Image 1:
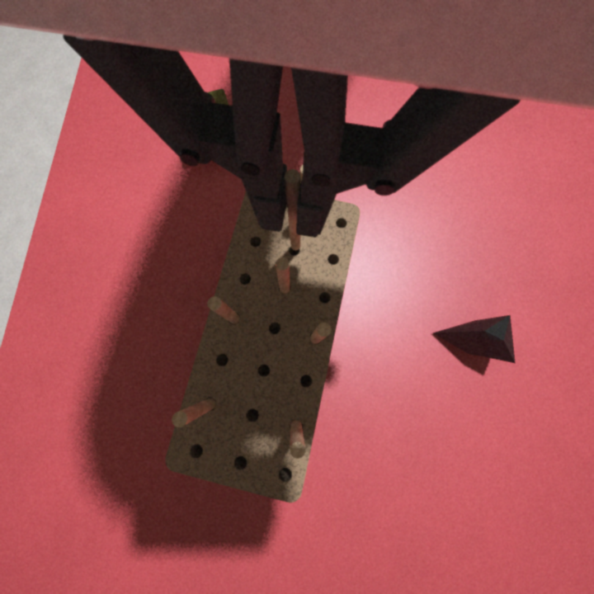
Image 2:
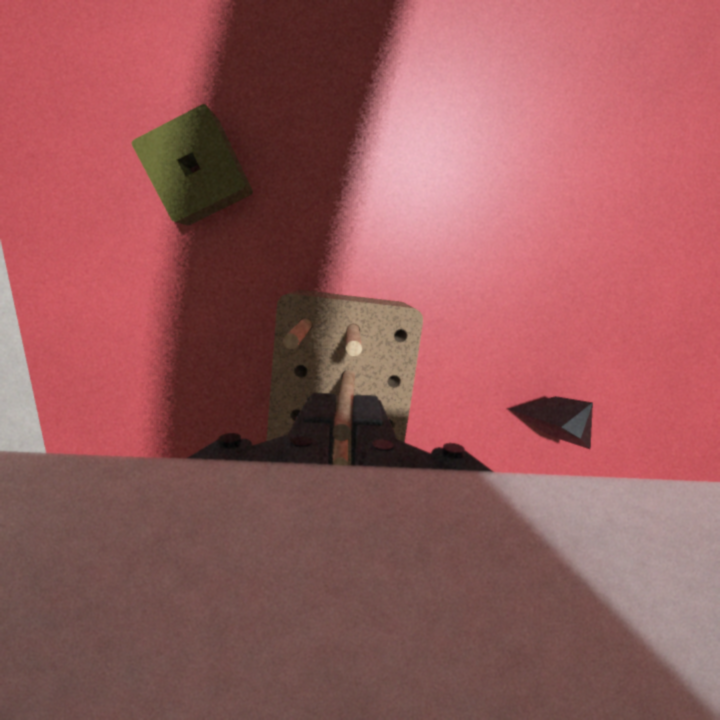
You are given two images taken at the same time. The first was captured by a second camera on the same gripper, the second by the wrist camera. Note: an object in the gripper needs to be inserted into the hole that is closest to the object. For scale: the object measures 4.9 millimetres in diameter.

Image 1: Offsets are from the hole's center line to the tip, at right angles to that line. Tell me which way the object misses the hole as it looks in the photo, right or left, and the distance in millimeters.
Right, 1 millimeter

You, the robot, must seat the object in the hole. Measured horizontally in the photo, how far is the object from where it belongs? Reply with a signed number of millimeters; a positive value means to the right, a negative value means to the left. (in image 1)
+1 mm

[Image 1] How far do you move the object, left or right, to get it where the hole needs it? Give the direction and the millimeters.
1 mm left

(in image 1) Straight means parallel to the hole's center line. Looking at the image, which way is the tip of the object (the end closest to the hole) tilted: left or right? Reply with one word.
right

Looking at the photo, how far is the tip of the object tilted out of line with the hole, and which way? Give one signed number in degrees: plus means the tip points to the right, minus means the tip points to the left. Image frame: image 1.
1.7°

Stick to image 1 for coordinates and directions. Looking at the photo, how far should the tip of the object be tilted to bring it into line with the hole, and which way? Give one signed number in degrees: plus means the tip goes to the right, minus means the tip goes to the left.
-1.7°

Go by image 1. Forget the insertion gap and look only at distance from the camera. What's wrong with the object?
Too far from the camera.
